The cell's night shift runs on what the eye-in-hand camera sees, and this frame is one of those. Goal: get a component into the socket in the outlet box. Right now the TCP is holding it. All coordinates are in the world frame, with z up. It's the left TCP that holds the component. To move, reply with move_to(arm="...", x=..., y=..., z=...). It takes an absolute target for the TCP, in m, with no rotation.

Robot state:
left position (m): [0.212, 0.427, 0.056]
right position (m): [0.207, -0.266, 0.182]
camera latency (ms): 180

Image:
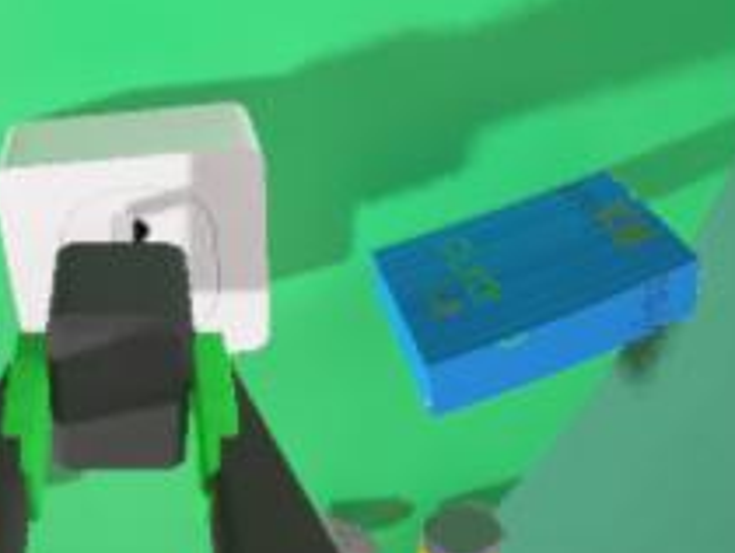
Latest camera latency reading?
180 ms

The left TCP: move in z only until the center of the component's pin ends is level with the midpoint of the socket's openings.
move_to(arm="left", x=0.212, y=0.427, z=0.054)
